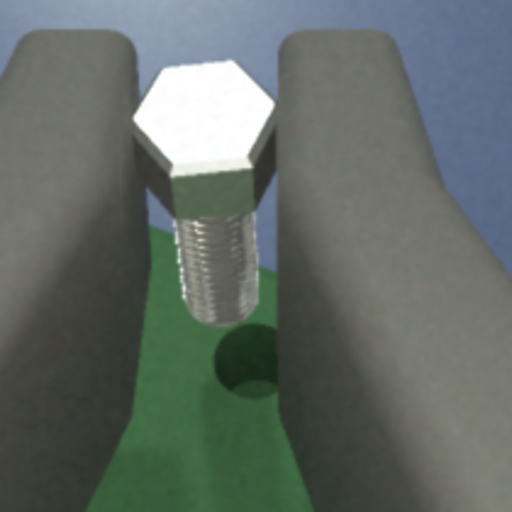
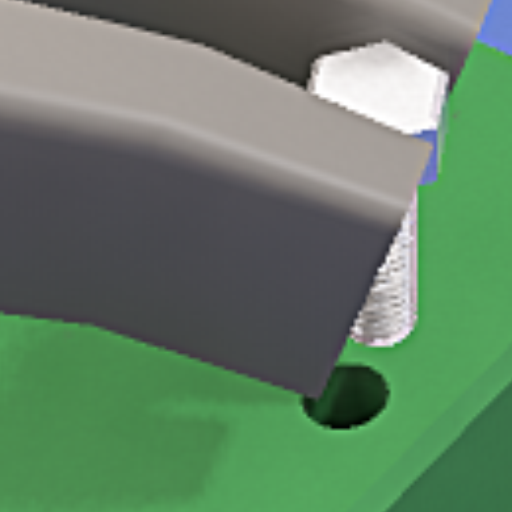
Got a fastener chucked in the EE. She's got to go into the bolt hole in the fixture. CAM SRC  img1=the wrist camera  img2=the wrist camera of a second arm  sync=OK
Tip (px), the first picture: (222, 297)
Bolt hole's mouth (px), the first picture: (254, 360)
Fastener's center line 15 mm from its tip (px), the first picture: (211, 187)
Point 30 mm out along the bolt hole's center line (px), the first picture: (244, 179)
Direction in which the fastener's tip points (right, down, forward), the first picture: [0.01, 0.59, 0.81]
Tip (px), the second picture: (377, 319)
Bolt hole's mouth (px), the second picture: (345, 395)
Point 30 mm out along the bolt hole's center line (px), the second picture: (290, 103)
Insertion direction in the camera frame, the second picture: [0.05, 0.64, 0.76]
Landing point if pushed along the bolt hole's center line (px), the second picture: (387, 377)
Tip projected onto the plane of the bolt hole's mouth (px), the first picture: (225, 331)
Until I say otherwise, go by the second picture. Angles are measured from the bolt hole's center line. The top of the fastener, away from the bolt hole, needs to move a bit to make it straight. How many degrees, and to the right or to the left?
6° to the left
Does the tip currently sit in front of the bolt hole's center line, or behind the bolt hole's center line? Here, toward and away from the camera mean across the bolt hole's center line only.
Behind
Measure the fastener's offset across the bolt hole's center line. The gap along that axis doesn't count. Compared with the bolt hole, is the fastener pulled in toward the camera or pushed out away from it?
Pushed out
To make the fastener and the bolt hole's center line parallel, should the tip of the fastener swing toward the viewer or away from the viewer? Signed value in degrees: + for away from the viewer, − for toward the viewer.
-2
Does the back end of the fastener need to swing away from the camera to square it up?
Yes
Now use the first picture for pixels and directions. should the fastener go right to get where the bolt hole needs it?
yes
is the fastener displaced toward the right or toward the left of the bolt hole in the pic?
toward the left
